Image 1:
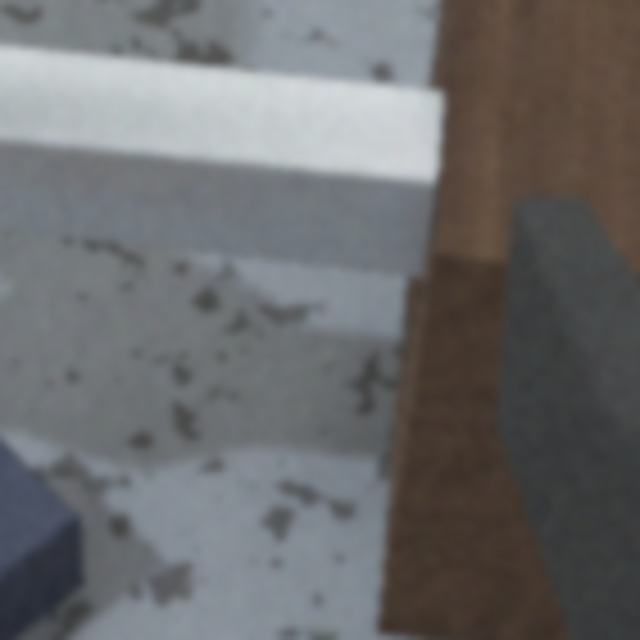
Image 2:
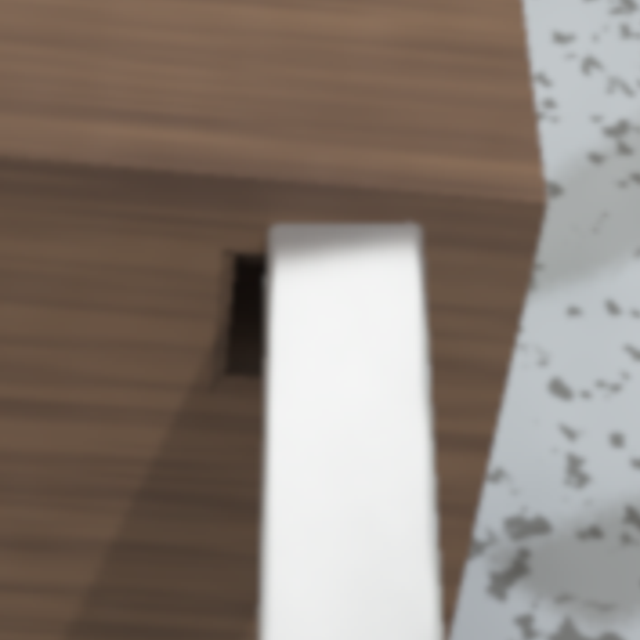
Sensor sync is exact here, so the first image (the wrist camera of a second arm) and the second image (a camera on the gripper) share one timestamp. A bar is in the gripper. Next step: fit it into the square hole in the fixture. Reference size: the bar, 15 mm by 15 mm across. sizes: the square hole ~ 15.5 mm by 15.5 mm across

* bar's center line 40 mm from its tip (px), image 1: [68, 146]
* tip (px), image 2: [345, 287]
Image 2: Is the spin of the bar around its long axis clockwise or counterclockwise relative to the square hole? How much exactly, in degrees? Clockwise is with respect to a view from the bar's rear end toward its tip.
counterclockwise, 7.0°
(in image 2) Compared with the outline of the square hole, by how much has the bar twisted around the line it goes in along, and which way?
Anticlockwise, 7.0°.
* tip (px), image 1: [432, 185]
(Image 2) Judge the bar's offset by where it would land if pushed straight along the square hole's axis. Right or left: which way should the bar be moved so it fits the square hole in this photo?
left
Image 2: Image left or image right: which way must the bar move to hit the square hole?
Image left
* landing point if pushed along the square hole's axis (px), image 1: [434, 185]
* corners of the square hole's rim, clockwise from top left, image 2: [234, 262], [391, 275], [372, 395], [224, 384]
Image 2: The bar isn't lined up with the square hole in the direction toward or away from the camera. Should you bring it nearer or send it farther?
Farther
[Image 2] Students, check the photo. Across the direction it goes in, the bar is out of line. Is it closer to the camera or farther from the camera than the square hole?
Closer
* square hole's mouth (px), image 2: [305, 331]
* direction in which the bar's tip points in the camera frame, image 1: [0.99, 0.11, -0.11]
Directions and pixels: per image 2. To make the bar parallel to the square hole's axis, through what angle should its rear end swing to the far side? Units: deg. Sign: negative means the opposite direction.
0.3
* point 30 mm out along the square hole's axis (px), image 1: [164, 169]
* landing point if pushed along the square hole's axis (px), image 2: [345, 285]
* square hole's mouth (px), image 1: [431, 194]
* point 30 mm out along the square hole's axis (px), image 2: [307, 543]
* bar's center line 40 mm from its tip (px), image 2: [349, 580]
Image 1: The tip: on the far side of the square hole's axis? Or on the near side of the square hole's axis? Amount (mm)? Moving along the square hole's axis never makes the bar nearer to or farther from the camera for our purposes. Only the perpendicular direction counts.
near side, 6.8 mm
